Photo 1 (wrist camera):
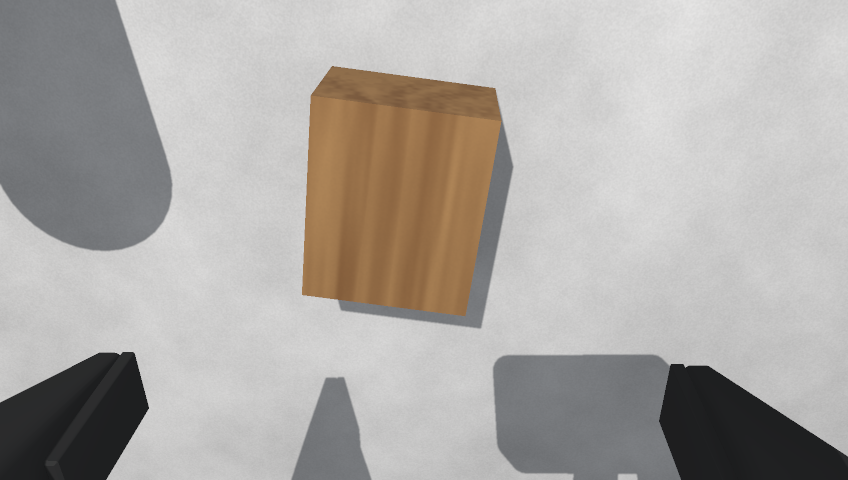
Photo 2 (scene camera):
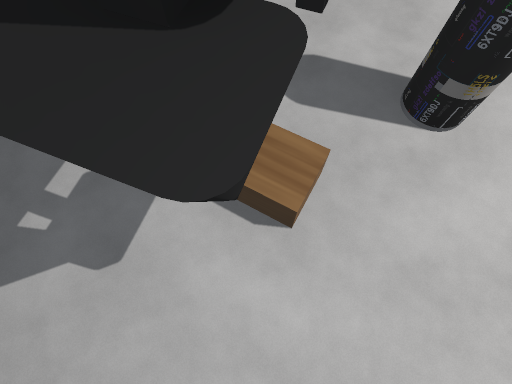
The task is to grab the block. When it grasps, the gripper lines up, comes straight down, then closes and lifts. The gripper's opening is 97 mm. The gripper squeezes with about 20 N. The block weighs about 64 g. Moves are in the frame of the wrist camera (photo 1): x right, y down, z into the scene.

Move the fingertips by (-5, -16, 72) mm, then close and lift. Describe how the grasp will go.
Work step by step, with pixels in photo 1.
Open fingertips: (227, 275) and (555, 280)
Their height above the table: 37 mm
Way in: clear.
Between the pads: nothing. They close 4 mm short of it.
Answer: The fingers miss it, and close on air.

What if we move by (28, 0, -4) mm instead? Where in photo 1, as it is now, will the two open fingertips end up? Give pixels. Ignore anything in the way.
(286, 383) and (827, 396)

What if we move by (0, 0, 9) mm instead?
(161, 370) and (647, 381)

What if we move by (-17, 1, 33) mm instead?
(130, 354) and (539, 363)

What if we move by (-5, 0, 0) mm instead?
(115, 379) and (635, 392)

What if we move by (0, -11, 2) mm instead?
(146, 321) and (660, 331)
